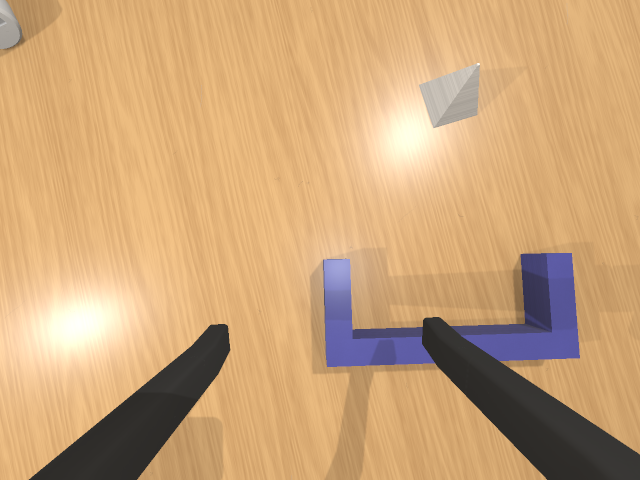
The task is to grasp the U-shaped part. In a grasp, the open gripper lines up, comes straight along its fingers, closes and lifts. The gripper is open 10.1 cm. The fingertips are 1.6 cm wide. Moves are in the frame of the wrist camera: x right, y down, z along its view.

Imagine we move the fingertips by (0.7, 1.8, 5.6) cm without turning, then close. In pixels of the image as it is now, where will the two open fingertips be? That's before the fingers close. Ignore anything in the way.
(264, 336) and (404, 331)

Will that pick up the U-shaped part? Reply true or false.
false

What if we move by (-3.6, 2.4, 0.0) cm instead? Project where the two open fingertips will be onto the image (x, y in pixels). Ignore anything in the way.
(159, 384) and (353, 377)

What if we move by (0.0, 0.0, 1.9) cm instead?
(239, 327) and (411, 321)
